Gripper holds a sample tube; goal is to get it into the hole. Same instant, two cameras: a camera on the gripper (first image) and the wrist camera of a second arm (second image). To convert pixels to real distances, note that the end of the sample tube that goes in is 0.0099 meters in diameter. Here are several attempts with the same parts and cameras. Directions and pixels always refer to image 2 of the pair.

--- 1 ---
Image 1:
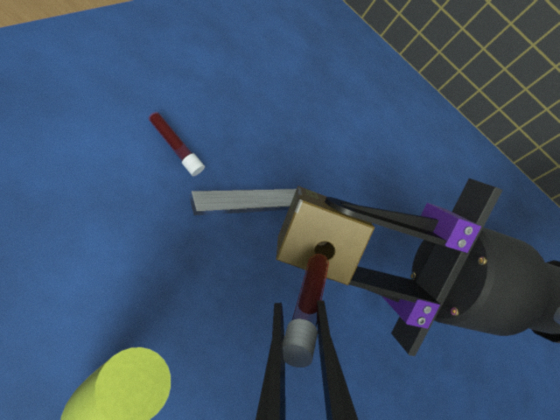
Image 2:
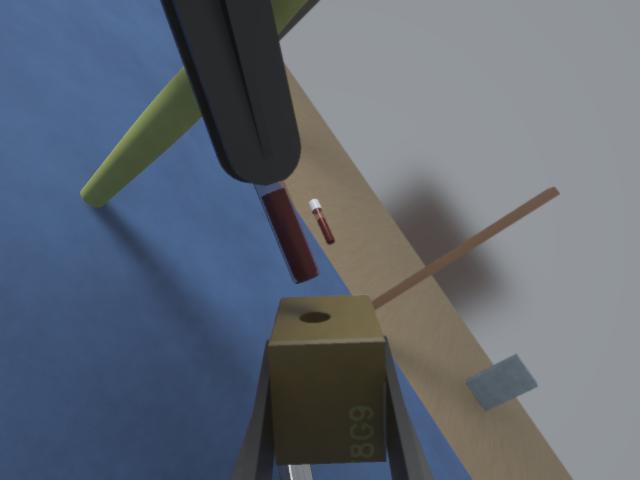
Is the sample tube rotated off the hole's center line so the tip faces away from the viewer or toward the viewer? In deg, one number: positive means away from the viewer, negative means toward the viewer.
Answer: -7
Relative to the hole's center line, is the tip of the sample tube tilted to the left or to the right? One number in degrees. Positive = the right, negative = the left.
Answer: 19
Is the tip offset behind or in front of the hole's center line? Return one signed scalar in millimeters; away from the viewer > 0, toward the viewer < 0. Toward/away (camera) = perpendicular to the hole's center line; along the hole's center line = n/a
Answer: 3.4
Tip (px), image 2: [307, 278]

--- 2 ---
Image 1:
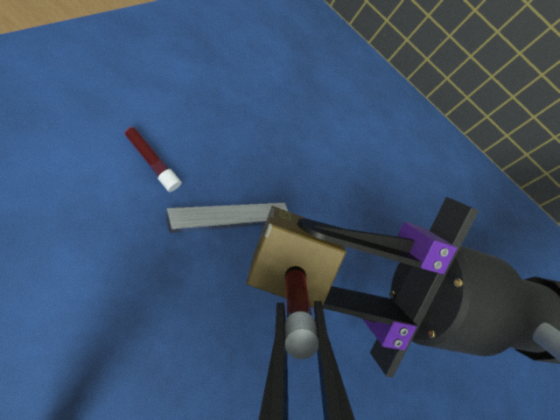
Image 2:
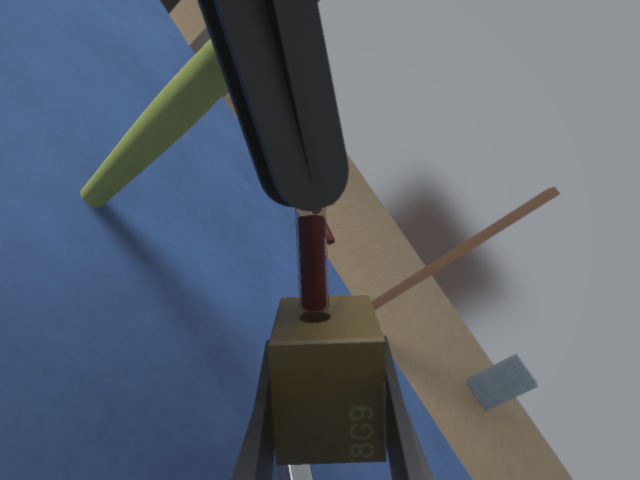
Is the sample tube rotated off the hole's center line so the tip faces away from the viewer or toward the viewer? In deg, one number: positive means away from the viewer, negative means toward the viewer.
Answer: 1
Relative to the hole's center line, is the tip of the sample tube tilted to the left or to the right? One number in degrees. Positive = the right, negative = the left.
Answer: 0
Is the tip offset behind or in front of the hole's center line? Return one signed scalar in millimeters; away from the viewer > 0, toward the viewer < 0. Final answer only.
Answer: 0.0
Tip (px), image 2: [314, 309]

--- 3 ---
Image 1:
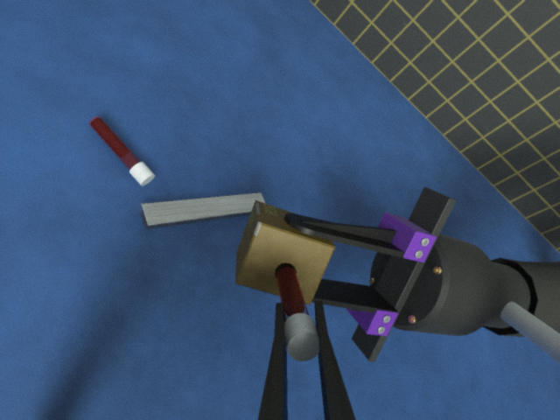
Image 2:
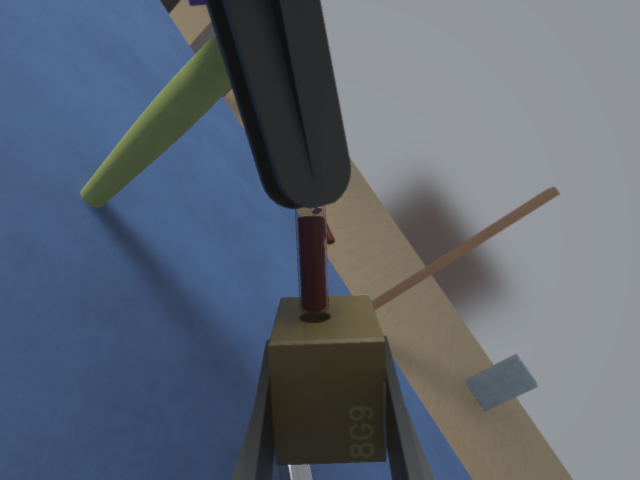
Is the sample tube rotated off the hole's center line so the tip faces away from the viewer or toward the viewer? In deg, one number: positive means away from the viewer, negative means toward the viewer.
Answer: 0
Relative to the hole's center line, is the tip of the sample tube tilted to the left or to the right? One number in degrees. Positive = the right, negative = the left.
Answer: 0
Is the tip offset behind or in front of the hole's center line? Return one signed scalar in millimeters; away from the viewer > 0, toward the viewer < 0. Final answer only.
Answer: -0.1
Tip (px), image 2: [314, 309]
